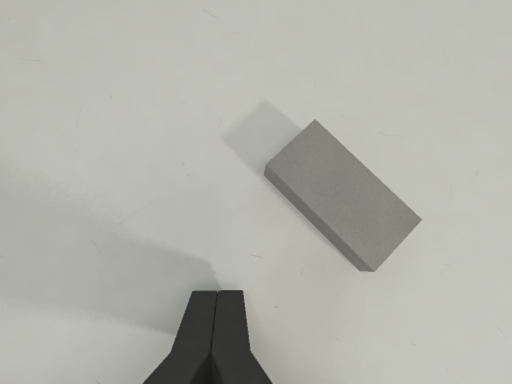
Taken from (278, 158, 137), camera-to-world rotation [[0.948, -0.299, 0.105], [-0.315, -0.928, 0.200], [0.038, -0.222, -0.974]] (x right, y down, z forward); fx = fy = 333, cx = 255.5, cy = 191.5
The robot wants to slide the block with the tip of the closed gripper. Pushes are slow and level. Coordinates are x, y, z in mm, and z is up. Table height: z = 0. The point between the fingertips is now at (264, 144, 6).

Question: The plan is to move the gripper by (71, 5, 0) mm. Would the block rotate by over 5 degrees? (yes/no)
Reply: yes

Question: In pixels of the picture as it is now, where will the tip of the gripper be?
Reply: (387, 242)

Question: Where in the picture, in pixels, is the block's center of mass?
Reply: (337, 195)

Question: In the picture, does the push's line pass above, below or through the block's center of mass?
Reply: Below it
